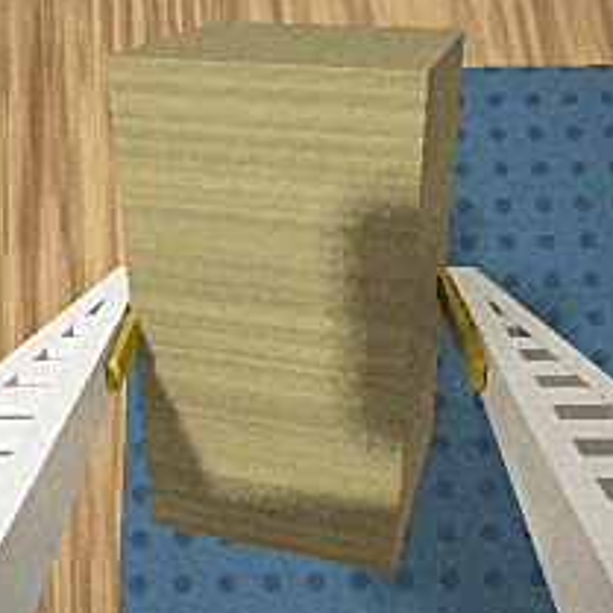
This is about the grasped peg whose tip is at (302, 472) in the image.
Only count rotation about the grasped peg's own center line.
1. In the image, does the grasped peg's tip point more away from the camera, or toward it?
Away
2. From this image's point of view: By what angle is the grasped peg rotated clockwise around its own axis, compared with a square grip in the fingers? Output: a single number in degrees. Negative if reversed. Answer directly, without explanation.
17
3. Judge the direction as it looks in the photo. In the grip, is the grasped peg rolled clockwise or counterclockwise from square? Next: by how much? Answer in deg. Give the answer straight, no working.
17° clockwise
